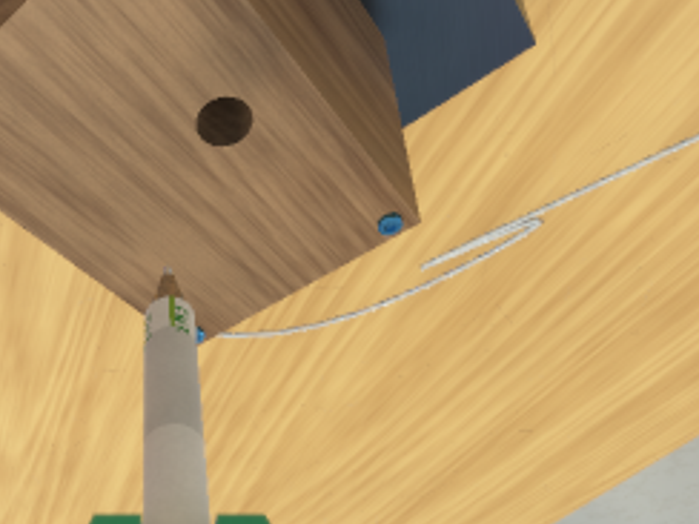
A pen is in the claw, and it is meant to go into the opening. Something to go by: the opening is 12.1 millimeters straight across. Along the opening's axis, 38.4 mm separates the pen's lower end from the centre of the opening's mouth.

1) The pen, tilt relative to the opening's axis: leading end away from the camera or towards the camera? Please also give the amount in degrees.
away, 21.6°
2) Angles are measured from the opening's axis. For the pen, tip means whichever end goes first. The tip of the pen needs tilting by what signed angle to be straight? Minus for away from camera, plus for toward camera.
+21.6°
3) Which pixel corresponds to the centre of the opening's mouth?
(224, 122)
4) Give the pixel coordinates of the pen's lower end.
(167, 267)
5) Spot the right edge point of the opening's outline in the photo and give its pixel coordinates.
(253, 119)
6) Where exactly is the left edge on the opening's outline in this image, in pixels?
(195, 125)
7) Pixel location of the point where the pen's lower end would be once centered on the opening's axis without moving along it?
(236, 263)
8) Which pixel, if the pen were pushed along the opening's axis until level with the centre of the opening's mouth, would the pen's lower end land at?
(161, 126)
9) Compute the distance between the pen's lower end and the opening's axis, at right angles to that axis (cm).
1.32 cm
